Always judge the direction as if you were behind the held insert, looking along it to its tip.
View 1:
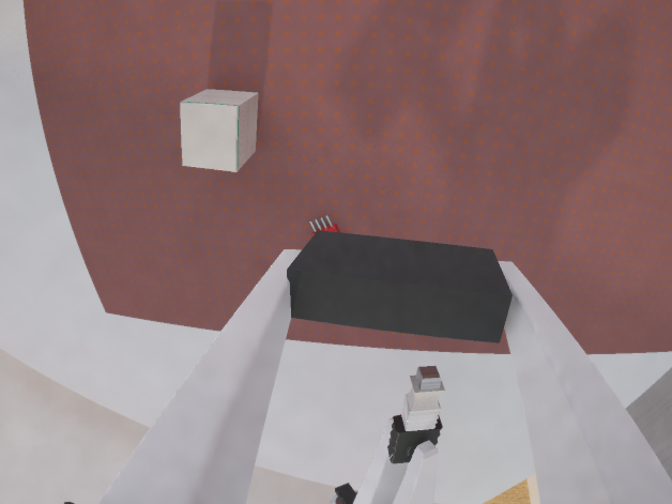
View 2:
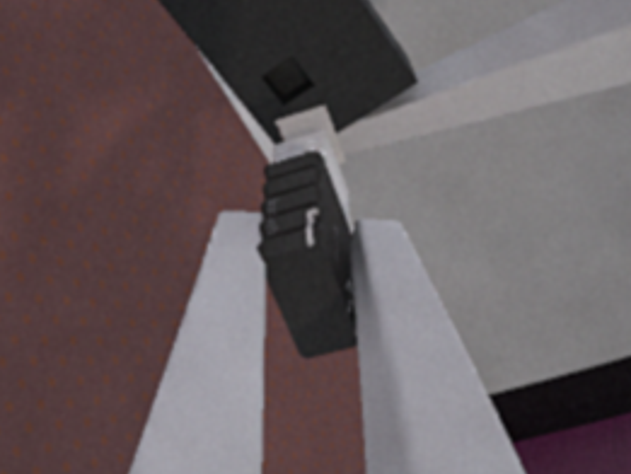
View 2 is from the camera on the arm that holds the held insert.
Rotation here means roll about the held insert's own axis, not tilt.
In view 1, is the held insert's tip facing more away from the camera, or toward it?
Toward

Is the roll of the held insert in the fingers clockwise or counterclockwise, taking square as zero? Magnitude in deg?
23.8 degrees counterclockwise
